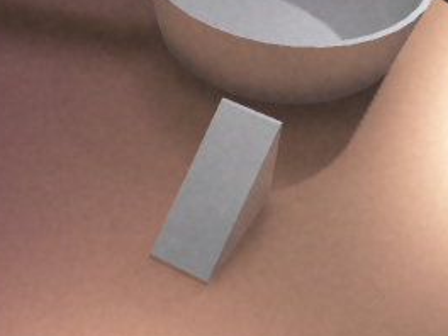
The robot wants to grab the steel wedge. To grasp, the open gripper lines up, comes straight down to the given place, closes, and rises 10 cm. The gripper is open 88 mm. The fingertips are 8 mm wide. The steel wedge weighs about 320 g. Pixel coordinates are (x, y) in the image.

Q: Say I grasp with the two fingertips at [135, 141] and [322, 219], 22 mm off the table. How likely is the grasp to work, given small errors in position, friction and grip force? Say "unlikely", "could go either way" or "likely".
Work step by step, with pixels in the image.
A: Way in: clear.
The fingers overlap it by 15 mm from their tips.
Width at the pads: 27 mm
Once gripped, the pads press on it head-on.
Weight: about 320 g
Center of mass: [223, 190], 1 mm horizontally from the middle of where it's gripped
The pads can hold that.
Answer: likely
